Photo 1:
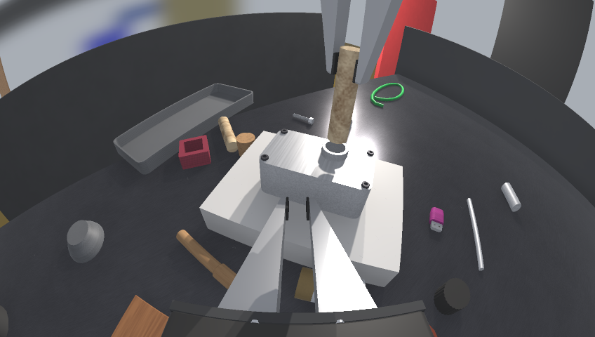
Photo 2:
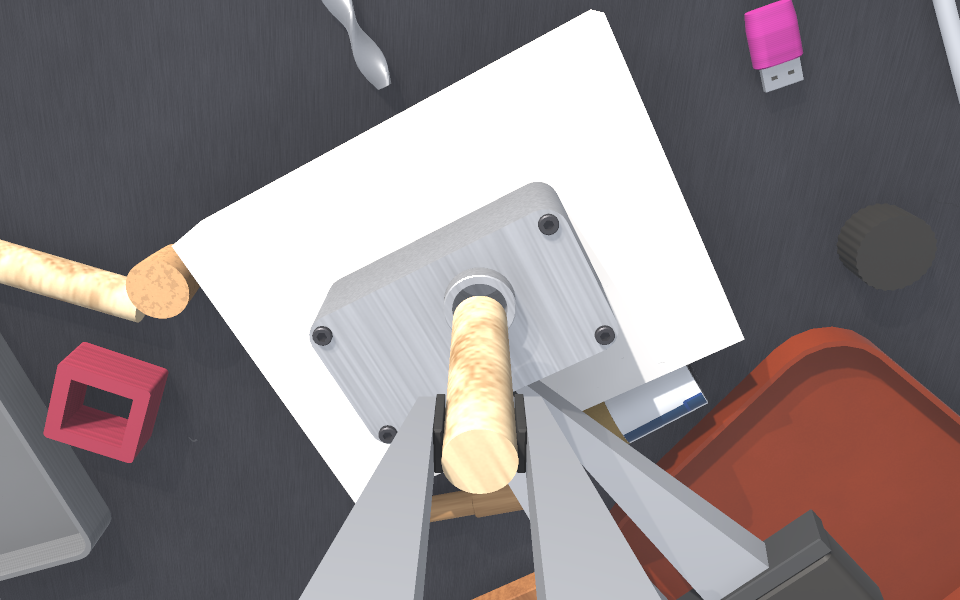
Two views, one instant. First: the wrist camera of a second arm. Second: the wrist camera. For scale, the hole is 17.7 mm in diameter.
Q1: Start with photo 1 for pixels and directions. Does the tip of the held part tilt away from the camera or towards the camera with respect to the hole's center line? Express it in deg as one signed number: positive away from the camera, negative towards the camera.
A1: 0
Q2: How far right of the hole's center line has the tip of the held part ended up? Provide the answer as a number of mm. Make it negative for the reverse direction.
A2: 0.0
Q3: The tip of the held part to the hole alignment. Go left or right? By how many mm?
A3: 0.0 mm
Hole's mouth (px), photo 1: (335, 146)
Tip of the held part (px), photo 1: (337, 138)
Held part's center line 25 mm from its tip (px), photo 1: (342, 111)
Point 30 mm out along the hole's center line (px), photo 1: (341, 115)
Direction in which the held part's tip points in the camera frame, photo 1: [-0.06, 0.75, 0.66]
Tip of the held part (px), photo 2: (479, 320)
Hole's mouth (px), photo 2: (479, 309)
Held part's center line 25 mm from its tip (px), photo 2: (479, 358)
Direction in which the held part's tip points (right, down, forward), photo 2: [0.00, -0.39, 0.92]
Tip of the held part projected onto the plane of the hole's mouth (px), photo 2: (479, 309)
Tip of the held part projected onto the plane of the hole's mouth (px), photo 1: (335, 146)
